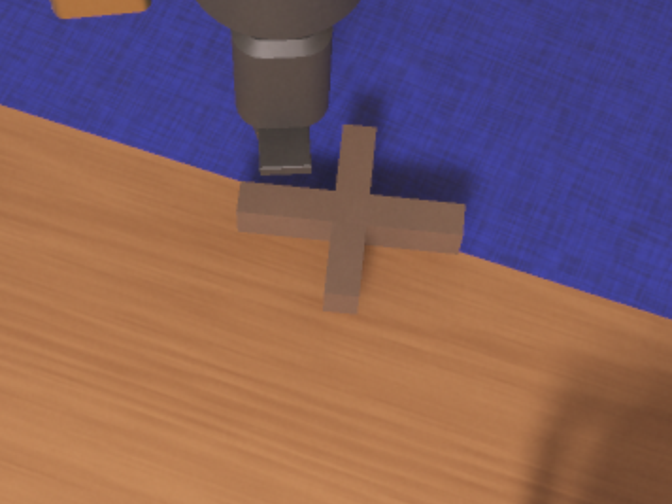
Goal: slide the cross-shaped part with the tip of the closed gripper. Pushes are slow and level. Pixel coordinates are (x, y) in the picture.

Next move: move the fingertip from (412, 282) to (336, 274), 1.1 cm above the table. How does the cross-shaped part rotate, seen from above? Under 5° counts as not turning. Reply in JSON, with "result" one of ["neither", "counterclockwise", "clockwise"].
{"result": "clockwise"}

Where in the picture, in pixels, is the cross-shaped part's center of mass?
(350, 218)

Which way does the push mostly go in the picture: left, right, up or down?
left
